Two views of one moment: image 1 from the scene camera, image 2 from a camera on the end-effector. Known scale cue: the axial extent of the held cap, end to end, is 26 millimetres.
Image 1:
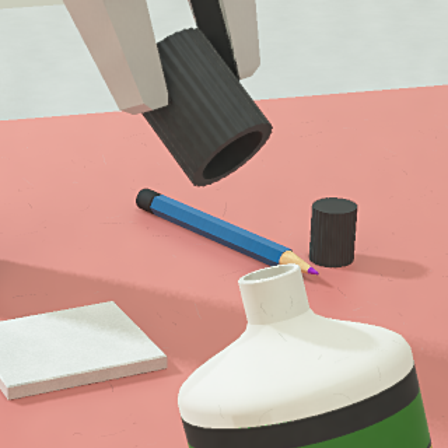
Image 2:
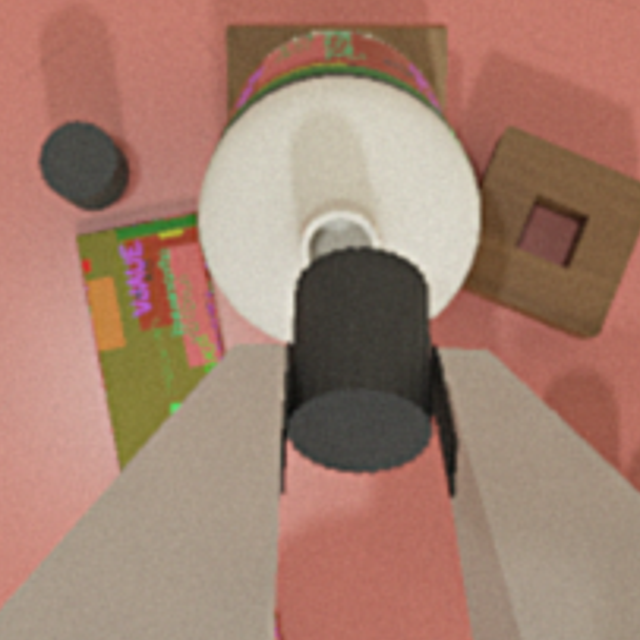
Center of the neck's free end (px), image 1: (268,273)
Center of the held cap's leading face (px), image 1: (232,155)
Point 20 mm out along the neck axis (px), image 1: (246,181)
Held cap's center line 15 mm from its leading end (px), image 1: (191,100)
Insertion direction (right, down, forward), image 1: [0.26, 0.93, 0.25]
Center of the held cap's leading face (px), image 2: (362,291)
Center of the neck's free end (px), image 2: (340,250)
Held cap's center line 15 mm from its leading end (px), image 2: (360,371)
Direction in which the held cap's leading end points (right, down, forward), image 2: [0.02, -0.73, 0.68]
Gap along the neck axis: 26.2 mm
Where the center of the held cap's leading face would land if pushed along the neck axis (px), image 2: (358,247)
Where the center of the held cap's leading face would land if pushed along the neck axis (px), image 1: (261,277)
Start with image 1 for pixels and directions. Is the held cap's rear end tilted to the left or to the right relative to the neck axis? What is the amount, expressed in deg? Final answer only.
22 degrees left
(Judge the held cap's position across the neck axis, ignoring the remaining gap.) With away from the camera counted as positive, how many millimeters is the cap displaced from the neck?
-2.5 mm
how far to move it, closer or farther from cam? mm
farther, 2.5 mm
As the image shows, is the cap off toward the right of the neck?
No
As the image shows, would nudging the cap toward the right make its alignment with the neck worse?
No
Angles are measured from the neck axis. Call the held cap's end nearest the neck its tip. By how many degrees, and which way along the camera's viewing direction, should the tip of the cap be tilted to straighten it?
25° away from the camera
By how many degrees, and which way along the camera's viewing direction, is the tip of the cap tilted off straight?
25° toward the camera
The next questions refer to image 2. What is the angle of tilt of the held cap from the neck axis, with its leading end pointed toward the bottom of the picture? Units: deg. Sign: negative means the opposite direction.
-33
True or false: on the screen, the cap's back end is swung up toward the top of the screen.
False
